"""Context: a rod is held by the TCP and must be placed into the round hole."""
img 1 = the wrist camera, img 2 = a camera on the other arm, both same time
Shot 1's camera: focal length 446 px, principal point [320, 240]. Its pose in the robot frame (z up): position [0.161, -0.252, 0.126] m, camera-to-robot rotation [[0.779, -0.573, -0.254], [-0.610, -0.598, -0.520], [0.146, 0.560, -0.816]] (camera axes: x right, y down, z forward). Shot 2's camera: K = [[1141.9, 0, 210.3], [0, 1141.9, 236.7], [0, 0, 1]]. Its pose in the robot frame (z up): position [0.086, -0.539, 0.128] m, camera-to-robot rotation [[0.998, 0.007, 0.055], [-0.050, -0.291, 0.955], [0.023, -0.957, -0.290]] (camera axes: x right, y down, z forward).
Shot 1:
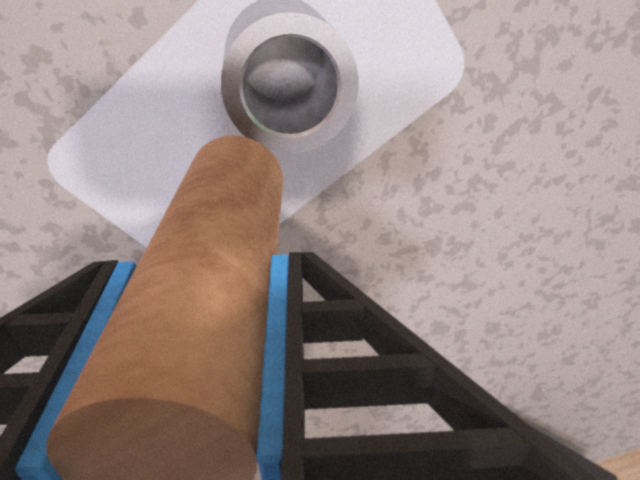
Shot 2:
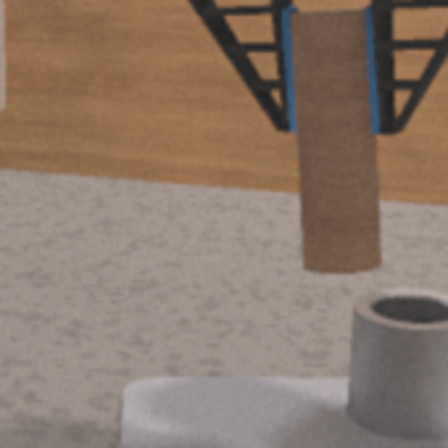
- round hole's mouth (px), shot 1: [291, 89]
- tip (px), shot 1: [237, 179]
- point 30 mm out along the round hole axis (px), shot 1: [309, 143]
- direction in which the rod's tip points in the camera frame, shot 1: [-0.03, -0.55, 0.83]
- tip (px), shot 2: [342, 264]
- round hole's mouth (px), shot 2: [413, 308]
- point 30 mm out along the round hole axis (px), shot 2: [422, 189]
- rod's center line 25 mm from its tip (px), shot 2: [337, 161]
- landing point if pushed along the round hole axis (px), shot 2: [339, 312]
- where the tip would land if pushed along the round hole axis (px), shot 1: [237, 155]
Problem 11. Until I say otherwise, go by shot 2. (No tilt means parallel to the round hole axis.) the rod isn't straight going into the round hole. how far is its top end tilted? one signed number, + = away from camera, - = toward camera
+4°
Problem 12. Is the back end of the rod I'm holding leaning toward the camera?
No.
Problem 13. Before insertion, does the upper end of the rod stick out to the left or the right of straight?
left
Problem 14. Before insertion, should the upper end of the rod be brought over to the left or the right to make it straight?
right
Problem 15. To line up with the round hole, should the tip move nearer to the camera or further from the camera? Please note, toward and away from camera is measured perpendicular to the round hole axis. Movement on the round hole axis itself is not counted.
further
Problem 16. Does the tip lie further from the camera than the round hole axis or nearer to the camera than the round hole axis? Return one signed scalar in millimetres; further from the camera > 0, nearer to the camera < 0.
-7.3
